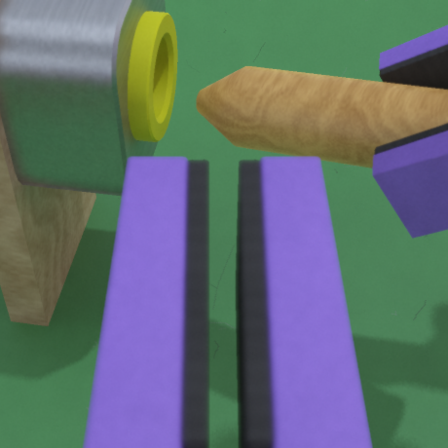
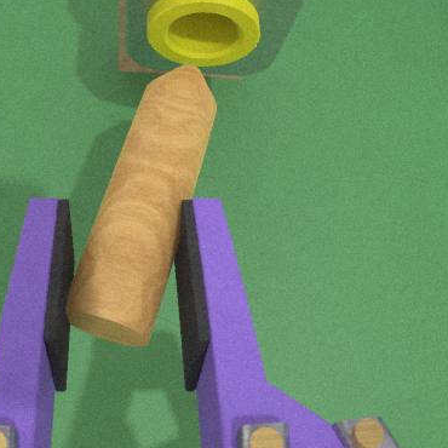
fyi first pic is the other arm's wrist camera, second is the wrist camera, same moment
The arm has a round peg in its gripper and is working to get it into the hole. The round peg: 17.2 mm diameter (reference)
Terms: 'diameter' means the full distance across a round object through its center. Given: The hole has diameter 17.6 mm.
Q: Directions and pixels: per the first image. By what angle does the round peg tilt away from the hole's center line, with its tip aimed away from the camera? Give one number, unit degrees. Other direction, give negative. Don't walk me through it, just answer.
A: 17.9
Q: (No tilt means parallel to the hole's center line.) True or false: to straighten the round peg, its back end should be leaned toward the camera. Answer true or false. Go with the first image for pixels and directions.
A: false
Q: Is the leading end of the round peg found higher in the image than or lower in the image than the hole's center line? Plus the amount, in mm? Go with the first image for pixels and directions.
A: 4.1 mm lower
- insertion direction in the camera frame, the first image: [-0.98, -0.12, 0.15]
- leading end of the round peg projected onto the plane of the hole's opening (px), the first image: [161, 97]
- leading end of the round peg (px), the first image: [201, 101]
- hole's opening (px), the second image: [203, 37]
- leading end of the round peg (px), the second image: [190, 71]
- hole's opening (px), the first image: [163, 78]
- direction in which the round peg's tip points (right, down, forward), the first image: [-0.88, -0.20, 0.44]
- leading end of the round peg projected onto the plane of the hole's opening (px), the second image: [189, 42]
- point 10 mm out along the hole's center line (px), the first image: [208, 82]
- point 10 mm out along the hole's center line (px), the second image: [204, 70]
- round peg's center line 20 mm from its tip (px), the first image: [285, 112]
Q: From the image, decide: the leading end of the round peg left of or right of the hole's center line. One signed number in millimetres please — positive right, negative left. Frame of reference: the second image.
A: -3.4
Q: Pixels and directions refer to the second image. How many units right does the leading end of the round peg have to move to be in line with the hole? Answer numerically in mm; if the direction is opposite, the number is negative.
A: 3.4
